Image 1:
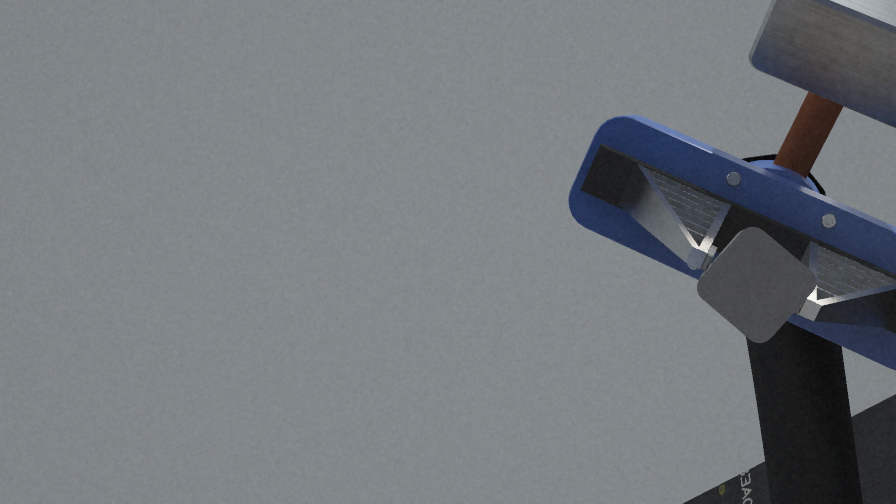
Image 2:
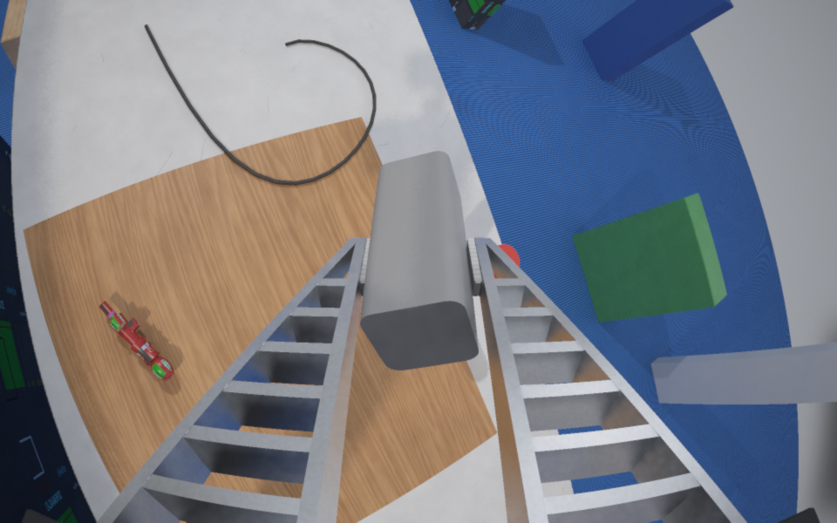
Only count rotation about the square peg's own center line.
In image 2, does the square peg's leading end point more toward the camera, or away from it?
away
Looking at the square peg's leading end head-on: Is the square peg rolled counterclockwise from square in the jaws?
no
